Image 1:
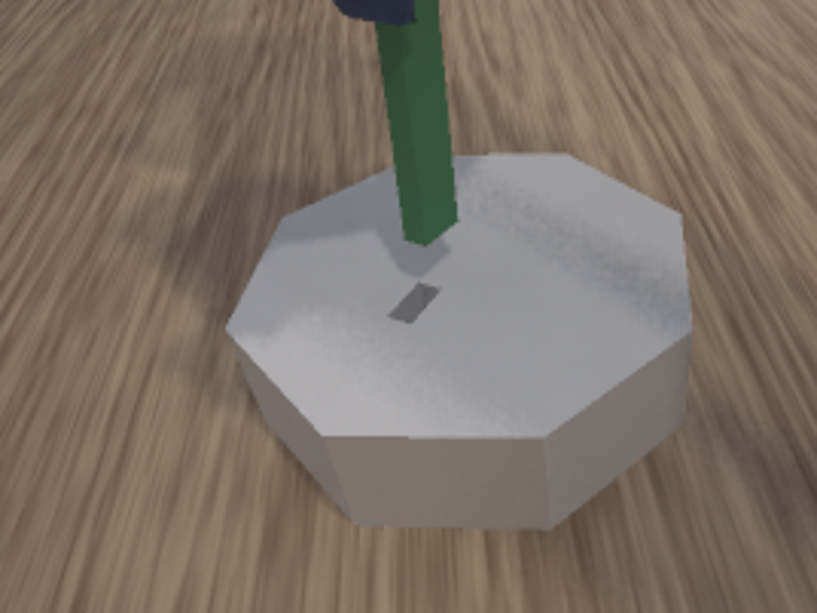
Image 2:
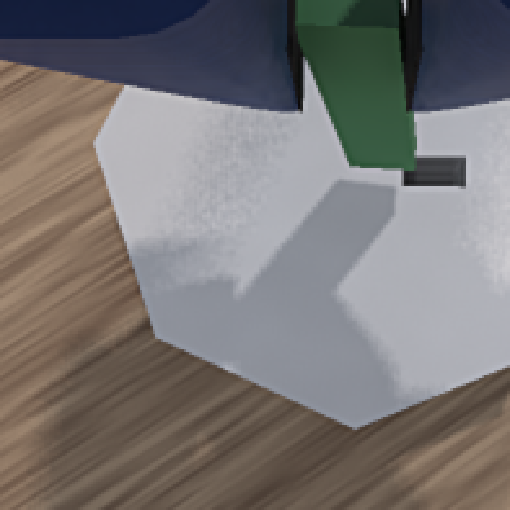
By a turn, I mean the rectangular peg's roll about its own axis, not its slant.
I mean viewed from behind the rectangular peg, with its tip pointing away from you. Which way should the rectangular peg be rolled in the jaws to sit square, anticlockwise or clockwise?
anticlockwise
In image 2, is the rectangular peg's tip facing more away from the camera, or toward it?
away
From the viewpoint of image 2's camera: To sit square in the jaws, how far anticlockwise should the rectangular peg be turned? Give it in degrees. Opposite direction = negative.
+5
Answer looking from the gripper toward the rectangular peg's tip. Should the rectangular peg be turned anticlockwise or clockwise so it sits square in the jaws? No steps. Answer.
anticlockwise
